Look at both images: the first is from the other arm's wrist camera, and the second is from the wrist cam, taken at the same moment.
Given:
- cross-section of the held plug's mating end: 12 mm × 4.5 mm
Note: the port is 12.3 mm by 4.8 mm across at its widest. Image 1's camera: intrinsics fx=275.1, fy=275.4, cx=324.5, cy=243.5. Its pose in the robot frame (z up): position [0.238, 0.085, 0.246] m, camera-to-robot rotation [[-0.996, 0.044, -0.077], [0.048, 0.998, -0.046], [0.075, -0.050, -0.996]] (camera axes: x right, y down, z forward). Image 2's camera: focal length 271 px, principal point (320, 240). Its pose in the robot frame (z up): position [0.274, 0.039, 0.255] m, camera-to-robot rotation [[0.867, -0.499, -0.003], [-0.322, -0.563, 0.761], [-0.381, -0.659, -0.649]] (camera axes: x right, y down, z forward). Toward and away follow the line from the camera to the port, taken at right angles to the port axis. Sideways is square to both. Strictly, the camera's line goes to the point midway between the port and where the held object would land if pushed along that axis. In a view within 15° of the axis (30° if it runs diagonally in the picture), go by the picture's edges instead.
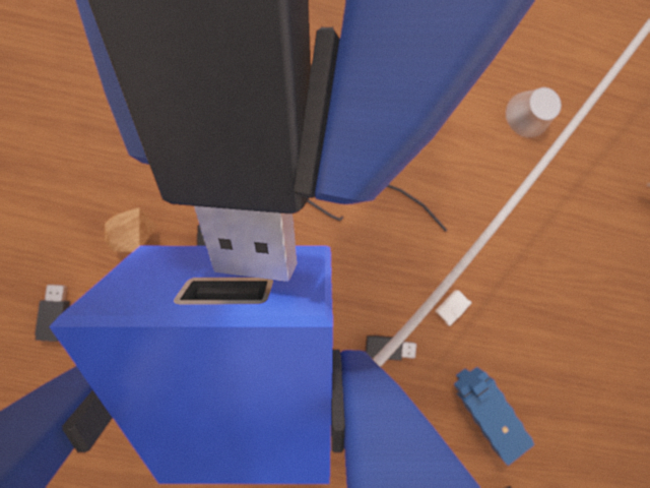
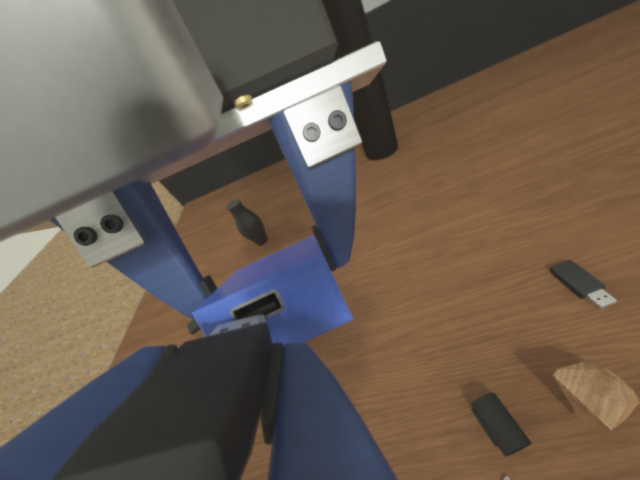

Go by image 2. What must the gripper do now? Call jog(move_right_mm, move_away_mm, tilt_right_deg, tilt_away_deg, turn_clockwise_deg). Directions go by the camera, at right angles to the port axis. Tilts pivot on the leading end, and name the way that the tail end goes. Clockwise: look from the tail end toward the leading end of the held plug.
jog(1.5, -4.8, 2, 3, -12)

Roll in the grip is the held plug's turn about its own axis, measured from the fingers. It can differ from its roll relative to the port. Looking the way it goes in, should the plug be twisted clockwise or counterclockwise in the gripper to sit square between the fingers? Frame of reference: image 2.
It should be twisted clockwise in the gripper.

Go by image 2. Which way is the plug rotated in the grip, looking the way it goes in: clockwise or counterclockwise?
counterclockwise

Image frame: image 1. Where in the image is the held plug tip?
(256, 268)

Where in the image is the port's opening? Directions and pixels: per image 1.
(225, 290)

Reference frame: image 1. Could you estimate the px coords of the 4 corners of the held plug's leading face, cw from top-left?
(228, 255), (297, 263), (288, 282), (213, 273)

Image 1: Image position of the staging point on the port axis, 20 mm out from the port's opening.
(195, 157)

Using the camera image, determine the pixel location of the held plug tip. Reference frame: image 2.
(242, 327)

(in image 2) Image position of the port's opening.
(257, 309)

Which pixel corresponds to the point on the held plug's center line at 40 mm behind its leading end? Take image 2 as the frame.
(159, 463)

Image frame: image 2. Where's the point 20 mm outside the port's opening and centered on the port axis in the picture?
(240, 347)

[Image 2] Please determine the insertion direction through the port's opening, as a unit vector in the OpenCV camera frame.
[-0.06, -0.12, 0.99]

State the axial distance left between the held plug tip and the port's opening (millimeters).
3 mm

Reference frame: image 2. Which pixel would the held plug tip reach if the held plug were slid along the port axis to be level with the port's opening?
(245, 323)

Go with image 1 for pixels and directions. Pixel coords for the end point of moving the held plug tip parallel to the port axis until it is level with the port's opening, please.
(258, 282)

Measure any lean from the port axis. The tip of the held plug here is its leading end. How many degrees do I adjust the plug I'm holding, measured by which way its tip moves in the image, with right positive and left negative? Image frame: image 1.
-2°

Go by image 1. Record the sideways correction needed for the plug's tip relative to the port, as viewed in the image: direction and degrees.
Left, 2°
